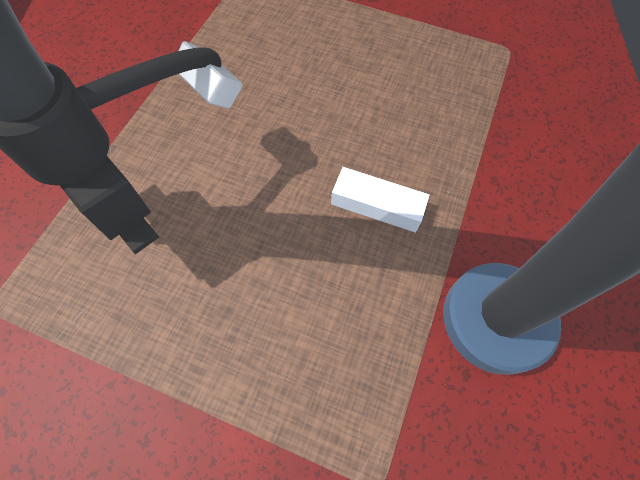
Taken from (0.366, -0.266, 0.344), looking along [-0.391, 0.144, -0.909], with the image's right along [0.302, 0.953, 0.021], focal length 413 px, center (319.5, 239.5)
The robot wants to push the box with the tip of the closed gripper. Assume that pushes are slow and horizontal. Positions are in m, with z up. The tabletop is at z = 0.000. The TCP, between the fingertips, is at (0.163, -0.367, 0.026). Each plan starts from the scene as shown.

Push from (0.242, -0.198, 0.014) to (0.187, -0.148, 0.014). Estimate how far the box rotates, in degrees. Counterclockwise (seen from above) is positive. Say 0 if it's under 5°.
-33

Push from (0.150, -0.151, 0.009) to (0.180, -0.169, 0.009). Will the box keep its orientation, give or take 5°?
No

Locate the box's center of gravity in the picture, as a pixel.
(379, 199)

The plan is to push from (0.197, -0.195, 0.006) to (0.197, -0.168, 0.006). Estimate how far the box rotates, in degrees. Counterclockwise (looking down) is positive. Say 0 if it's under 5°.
-17

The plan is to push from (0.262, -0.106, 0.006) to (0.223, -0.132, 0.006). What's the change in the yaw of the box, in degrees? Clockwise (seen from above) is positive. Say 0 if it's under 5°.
0

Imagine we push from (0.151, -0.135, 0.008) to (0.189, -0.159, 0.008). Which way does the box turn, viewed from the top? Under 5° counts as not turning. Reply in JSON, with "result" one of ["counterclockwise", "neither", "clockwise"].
{"result": "counterclockwise"}

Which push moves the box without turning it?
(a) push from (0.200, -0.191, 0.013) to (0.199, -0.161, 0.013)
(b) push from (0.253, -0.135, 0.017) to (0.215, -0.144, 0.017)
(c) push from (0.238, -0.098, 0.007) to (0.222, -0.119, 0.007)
(c)

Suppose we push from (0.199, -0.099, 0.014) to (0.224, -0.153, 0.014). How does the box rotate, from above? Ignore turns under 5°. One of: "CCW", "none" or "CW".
CW

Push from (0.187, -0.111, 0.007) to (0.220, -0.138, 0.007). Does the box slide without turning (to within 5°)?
No.

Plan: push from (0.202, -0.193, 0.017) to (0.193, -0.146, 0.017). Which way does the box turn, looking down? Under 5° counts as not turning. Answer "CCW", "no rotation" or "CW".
CW
